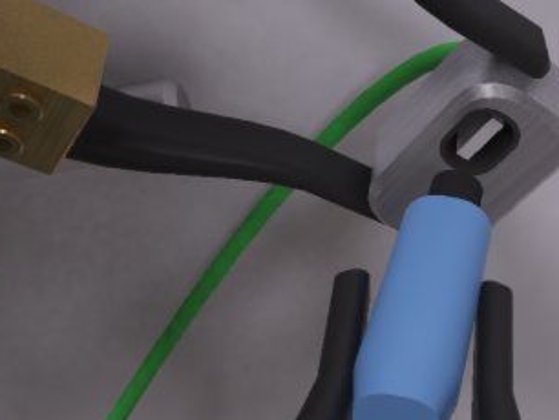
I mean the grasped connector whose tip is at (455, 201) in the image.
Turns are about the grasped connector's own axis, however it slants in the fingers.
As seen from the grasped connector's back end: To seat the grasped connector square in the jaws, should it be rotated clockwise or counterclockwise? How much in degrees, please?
counterclockwise, 0.3°
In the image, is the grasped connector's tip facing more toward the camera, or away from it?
away
